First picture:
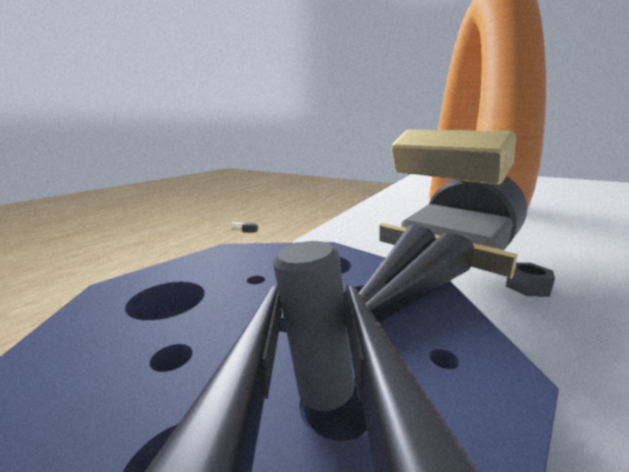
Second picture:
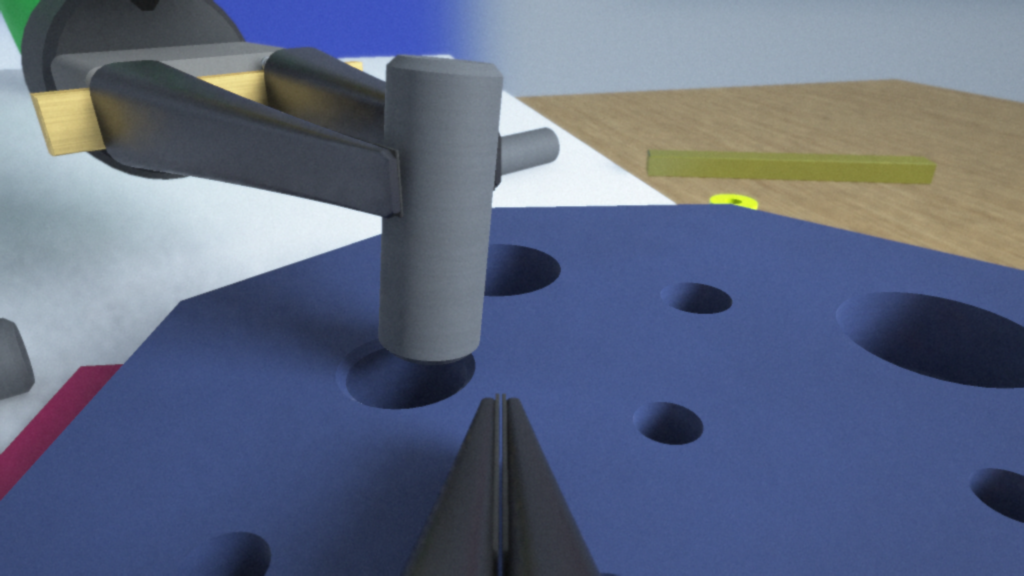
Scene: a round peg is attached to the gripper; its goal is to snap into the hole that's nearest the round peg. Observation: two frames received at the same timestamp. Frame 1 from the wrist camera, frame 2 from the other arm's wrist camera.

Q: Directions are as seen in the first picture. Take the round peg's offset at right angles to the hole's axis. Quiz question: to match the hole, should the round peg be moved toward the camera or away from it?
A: Toward it

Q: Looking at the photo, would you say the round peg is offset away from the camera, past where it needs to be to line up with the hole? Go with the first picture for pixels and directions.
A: Yes

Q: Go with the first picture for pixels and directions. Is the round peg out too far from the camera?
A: Yes

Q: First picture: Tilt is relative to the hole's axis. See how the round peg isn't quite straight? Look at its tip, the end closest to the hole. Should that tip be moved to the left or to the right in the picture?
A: Left

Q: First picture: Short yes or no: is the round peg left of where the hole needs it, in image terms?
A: Yes

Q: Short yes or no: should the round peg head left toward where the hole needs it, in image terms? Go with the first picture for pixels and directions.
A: No

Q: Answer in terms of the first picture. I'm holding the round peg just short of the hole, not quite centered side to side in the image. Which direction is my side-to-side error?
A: Leftward.
